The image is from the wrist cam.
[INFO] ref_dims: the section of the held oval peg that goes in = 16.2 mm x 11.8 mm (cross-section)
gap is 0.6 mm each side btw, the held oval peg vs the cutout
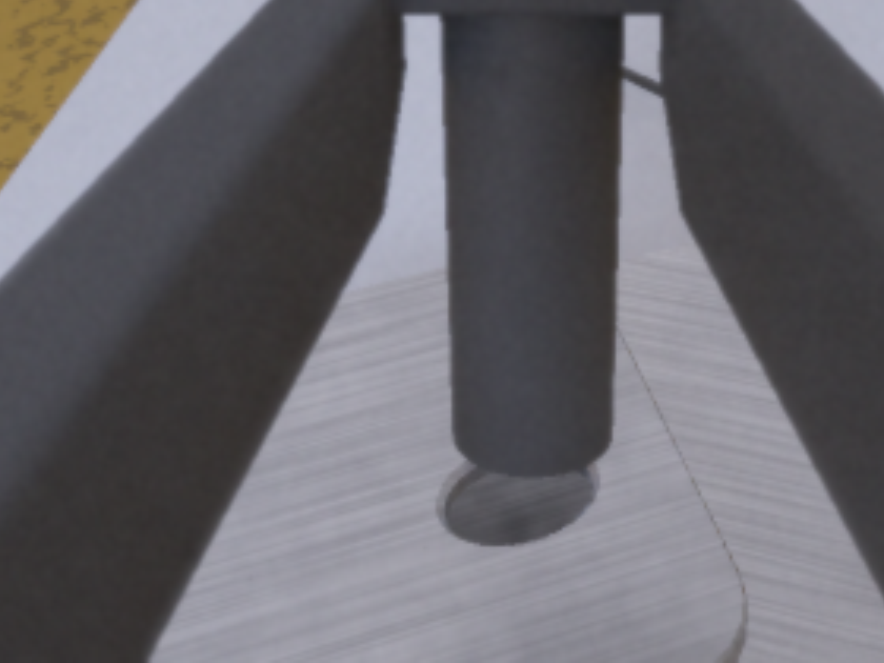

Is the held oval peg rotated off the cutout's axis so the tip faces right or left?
Left
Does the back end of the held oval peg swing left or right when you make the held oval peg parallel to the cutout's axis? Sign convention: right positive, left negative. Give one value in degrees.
-5
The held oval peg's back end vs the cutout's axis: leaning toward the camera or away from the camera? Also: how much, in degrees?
1 degree away
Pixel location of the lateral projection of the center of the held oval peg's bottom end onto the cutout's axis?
[499, 351]
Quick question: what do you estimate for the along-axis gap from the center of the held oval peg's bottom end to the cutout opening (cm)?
2.11
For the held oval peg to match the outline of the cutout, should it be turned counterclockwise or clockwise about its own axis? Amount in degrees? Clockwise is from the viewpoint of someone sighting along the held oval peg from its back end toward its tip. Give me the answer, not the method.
16 degrees counterclockwise
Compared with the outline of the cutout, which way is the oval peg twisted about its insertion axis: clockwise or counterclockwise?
It's twisted clockwise.
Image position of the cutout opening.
[518, 490]
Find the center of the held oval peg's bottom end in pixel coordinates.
[532, 432]
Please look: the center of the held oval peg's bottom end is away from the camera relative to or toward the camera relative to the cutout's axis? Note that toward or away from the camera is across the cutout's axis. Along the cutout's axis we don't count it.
Toward
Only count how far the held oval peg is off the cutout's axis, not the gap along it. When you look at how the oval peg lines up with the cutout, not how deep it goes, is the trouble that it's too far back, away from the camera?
No
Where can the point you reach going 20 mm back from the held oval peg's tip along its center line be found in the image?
[532, 274]
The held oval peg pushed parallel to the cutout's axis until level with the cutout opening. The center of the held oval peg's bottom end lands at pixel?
[550, 577]
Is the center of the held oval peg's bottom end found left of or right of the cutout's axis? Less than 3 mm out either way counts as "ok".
ok
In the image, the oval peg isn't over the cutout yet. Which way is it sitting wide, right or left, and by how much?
Right, 2.3 mm
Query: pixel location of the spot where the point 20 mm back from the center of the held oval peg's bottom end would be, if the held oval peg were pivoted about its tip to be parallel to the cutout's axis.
[513, 278]
